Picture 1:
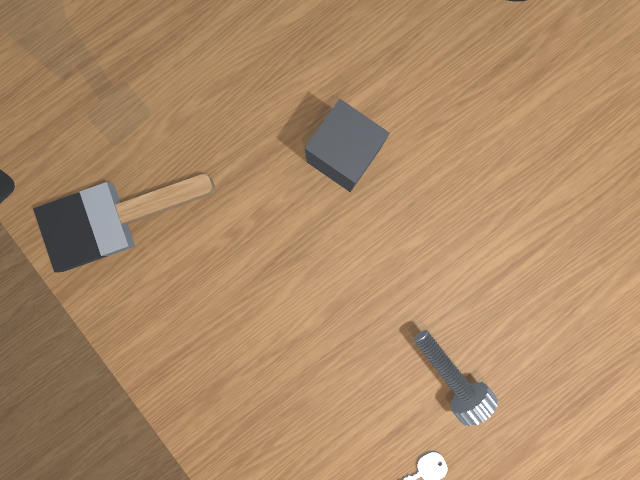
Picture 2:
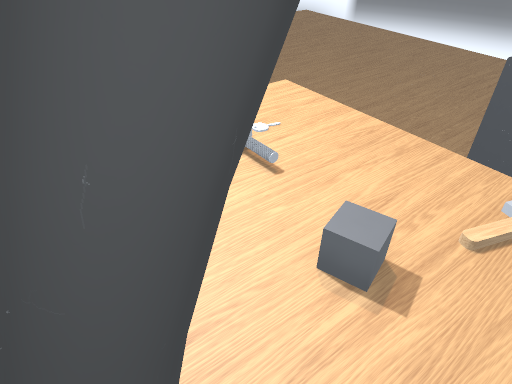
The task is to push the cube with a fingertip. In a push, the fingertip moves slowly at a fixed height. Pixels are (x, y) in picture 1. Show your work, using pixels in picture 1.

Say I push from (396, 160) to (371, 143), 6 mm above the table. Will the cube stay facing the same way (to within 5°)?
Center of mass: (345, 148)
Looking along the push, its line passes 23 mm right of the center of mass.
Pushing on the right turns it counterclockwise.
Answer: No
